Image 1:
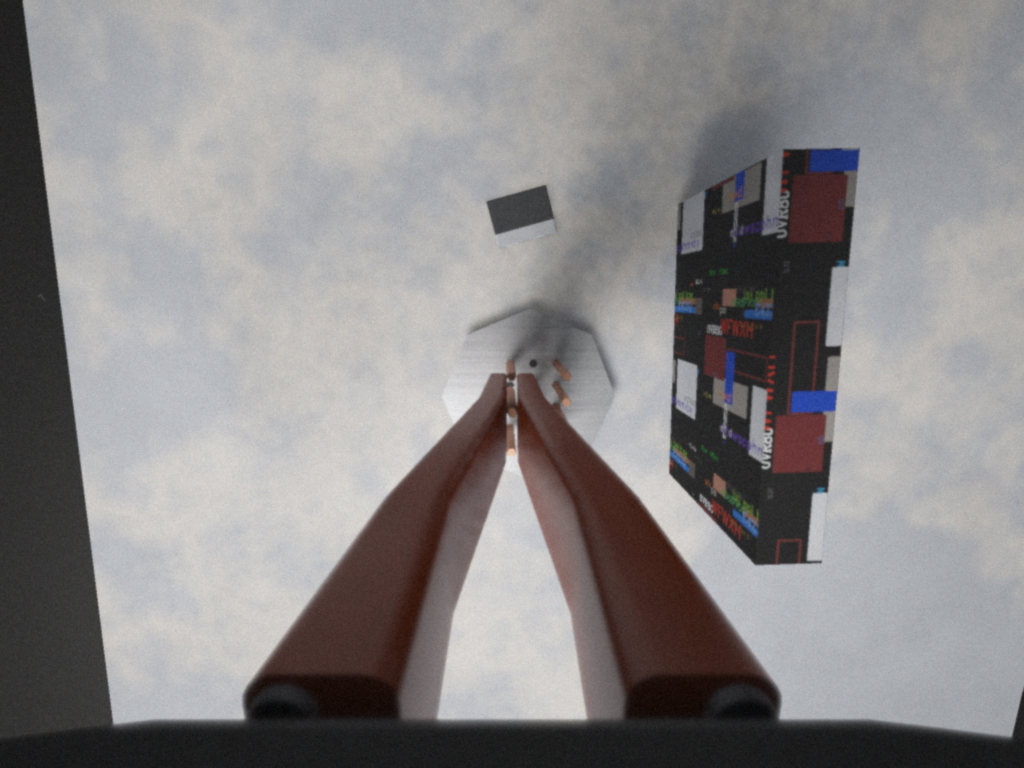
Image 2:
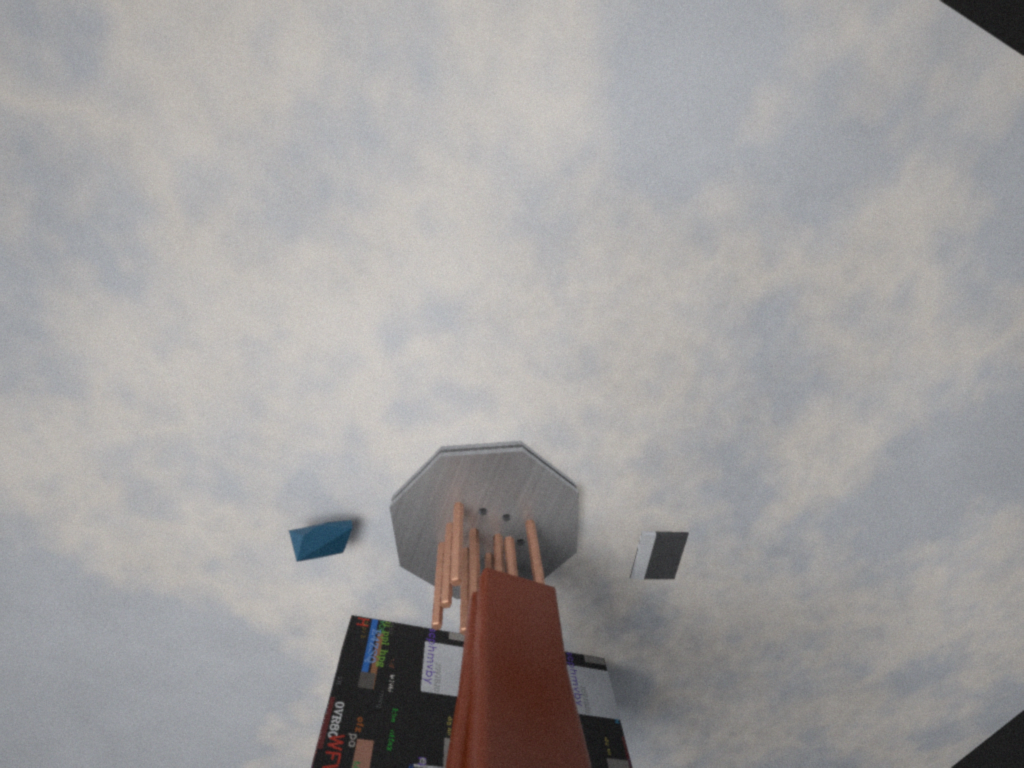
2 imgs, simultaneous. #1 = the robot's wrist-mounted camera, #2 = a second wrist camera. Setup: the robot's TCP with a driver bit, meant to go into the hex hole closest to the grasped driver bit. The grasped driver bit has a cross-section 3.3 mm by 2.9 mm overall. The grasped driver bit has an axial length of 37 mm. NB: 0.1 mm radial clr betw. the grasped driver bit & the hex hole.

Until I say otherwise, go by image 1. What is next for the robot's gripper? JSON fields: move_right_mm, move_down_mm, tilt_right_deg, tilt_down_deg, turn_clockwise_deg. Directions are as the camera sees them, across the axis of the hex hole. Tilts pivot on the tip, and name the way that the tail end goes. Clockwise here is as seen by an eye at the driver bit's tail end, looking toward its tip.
{"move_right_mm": 0.1, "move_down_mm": 0.0, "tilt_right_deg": 0, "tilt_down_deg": 0, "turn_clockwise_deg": 0}
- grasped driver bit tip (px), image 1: [510, 390]
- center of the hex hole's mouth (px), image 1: [510, 385]
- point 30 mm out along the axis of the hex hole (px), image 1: [511, 400]
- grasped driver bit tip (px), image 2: [508, 539]
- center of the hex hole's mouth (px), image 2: [506, 517]
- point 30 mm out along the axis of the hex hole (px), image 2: [513, 587]
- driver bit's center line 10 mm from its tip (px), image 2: [511, 562]
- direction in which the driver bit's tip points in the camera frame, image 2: [-0.07, -0.43, 0.90]
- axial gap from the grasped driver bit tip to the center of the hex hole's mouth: 10.7 mm
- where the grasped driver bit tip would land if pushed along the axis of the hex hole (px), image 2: [506, 517]
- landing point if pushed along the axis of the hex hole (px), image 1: [509, 385]
